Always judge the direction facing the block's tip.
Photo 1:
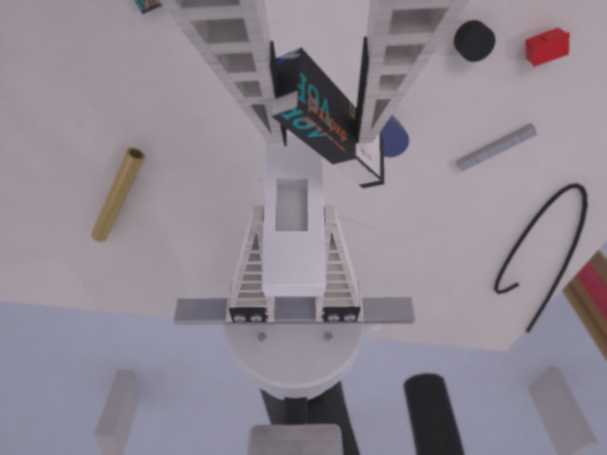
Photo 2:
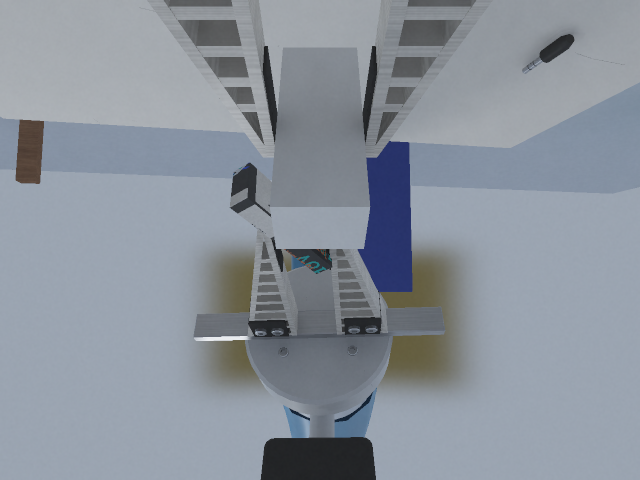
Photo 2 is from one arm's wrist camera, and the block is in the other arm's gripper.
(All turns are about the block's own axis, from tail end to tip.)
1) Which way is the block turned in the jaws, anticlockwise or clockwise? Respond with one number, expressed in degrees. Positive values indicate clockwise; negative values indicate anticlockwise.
-4
